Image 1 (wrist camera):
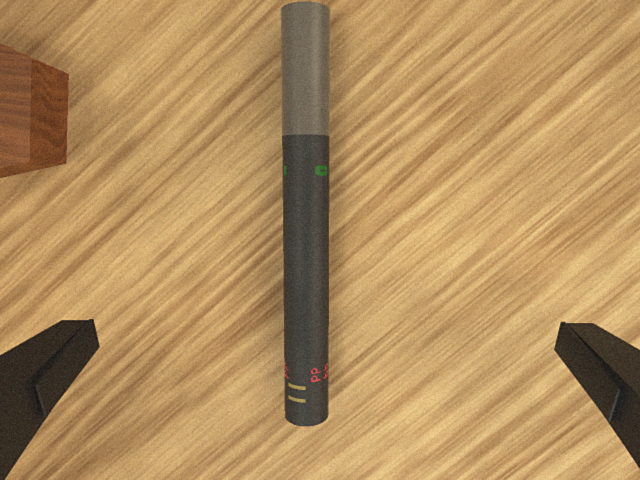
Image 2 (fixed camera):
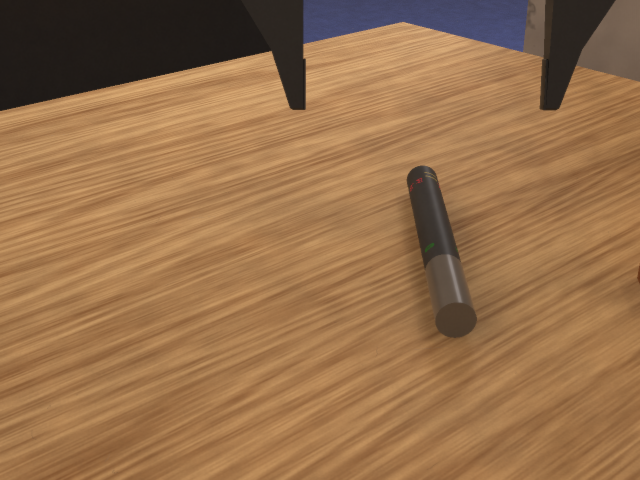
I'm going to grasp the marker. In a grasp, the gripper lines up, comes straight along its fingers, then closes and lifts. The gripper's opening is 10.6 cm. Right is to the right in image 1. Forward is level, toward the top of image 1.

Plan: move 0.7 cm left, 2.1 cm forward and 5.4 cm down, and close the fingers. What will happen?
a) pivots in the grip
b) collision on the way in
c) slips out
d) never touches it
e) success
e
